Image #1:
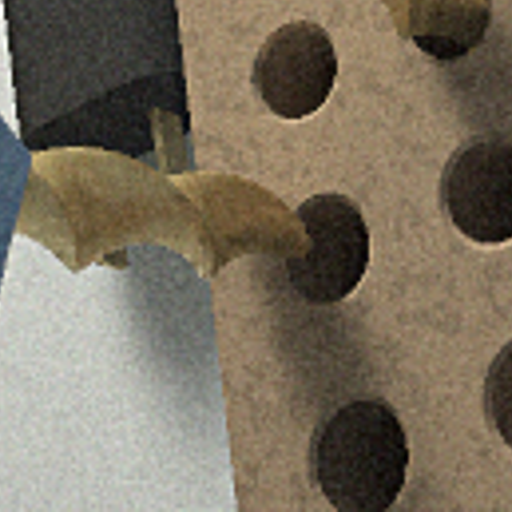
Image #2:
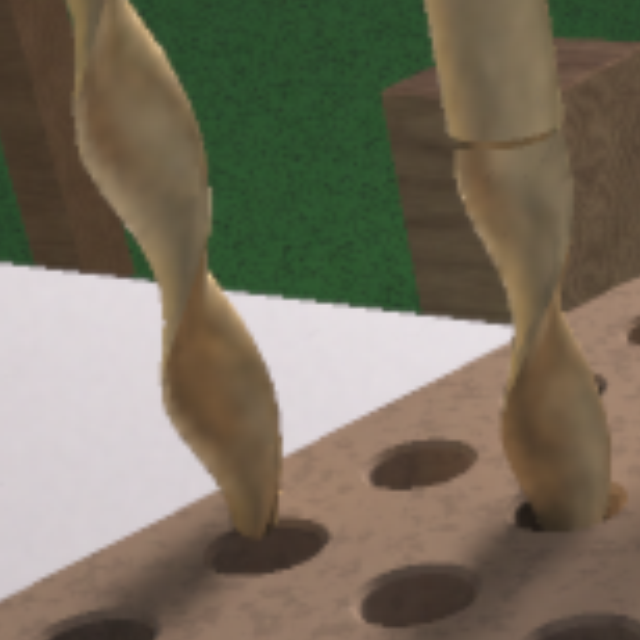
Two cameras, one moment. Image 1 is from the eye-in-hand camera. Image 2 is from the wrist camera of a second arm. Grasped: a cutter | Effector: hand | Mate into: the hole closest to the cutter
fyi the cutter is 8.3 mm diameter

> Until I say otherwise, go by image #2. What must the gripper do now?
Swing the cutter's back end 3.0 degrees right and 6.9 degrees away from the camera, pivoting on its leading end. Move the cutter 5.4 mm toward the camera. Then slide it straight in.
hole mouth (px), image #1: (324, 250)
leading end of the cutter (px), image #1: (272, 231)
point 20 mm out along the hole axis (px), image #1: (207, 216)
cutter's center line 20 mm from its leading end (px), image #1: (168, 219)
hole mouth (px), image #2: (266, 546)
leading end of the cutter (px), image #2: (254, 511)
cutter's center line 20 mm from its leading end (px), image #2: (184, 285)
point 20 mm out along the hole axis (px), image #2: (207, 301)
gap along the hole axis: 0.6 mm
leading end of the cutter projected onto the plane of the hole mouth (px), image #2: (256, 518)
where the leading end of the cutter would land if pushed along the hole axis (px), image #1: (275, 232)
